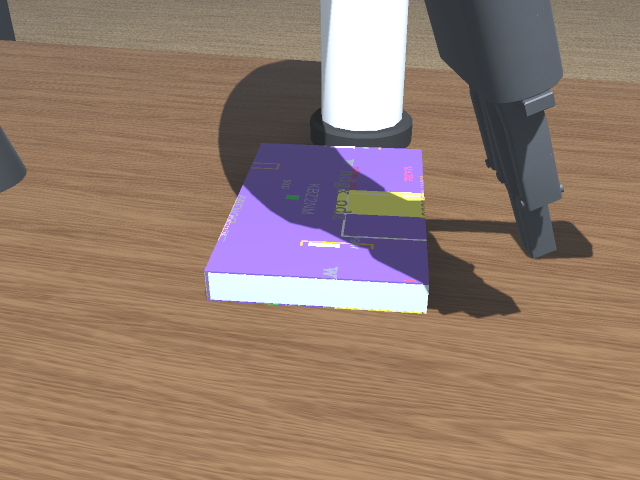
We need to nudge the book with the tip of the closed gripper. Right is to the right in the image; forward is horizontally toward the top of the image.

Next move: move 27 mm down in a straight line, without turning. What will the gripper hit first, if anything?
Nothing
